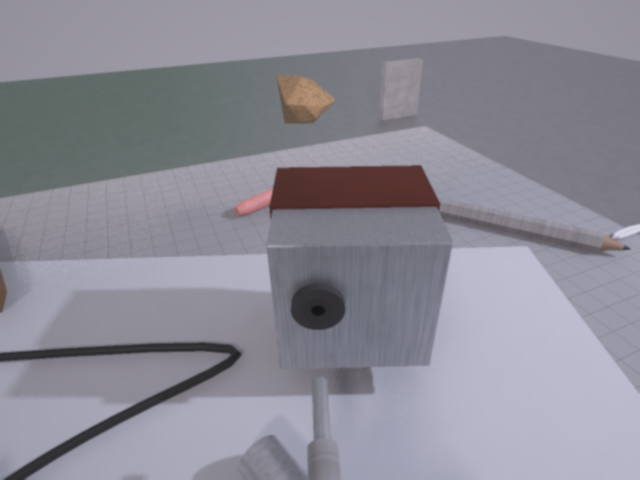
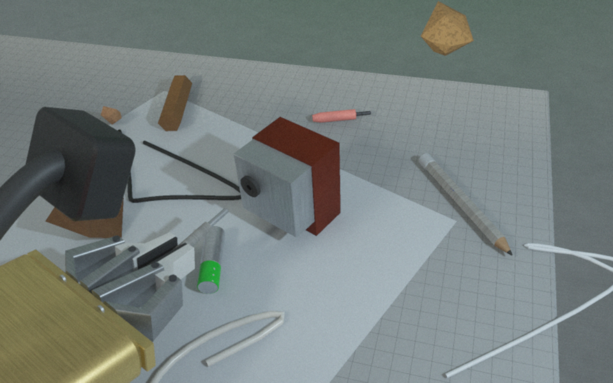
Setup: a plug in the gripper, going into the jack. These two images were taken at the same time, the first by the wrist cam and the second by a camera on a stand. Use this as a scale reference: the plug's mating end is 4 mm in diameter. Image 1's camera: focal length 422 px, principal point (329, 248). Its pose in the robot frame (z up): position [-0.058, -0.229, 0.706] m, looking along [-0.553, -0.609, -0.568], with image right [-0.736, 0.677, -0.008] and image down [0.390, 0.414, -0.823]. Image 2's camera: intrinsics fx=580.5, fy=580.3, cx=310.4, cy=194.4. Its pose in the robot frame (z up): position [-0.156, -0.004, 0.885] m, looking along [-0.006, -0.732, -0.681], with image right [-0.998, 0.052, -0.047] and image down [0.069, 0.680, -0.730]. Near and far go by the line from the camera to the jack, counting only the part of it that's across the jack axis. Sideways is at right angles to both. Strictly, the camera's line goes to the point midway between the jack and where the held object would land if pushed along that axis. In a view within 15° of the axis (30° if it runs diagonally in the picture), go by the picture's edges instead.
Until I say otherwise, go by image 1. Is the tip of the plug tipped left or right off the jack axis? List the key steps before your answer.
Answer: Tip at (319, 380)
20 mm back along its center line: (323, 456)
If it were straight, that would be at (319, 456)
The difference has a component of 4.0 px right
At about 4.62 px/mm, that's 4.0 / 4.62 = 0.9 mm
Its tail end leans asin(0.9 / 20) = 3° that way, so its tip points left
Answer: Left
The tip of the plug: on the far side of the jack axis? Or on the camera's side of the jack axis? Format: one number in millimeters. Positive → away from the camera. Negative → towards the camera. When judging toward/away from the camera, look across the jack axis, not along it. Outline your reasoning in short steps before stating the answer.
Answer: Image 1: tip at (319, 380), jack at (318, 310)
Image 2: tip at (226, 209), jack at (248, 187)
Let g be the gap along the axis, d the offset away from image 1's camera, and s the offset to the right in image 1
s ≈ 0.4 mm
In image 1 it looks 17.6 mm out along the axis: 0.68 g + 0.73 d = 17.6
In image 2 it looks 2.2 mm across the axis (down is positive): 0.63 d + 0.78 s = 2.2
Solving: g = 22.7 mm, d = 3.0 mm
Answer: 3.0
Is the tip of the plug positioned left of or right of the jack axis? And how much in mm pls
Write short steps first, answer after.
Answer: Tip at (319, 380), jack at (318, 310)
Gap along the axis ≈ 22.4 mm
Pushed straight in, it lands at (319, 318)
Its miss has a component of 1.2 px right
Scale that way ≈ 3.37 px/mm
Offset = 1.2 / 3.37 = 0.4 mm
Answer: Right, 0.4 mm
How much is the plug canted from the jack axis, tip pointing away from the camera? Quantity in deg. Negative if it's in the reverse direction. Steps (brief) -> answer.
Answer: Tip at (319, 380)
20 mm back along its center line: (323, 456)
If it were straight, that would be at (319, 456)
The difference has a component of 0.0 px away from the camera
At about 2.51 px/mm, that's 0.0 / 2.51 = 0.0 mm
Its tail end leans asin(0.0 / 20) = 0° that way
Answer: 0
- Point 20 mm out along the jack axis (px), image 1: (317, 364)
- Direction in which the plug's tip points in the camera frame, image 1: [-0.06, -0.57, 0.82]
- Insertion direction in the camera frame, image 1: [-0.02, -0.57, 0.82]
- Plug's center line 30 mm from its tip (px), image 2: (195, 237)
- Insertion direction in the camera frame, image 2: [0.62, -0.56, 0.55]
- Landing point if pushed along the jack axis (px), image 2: (249, 191)
